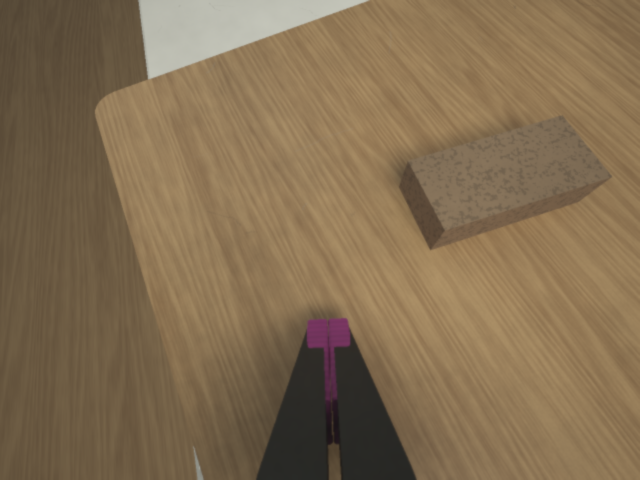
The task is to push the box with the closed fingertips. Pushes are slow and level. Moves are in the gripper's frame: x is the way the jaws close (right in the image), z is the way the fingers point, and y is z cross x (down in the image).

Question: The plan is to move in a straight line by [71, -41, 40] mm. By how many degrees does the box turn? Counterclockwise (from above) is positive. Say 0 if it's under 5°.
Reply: 0
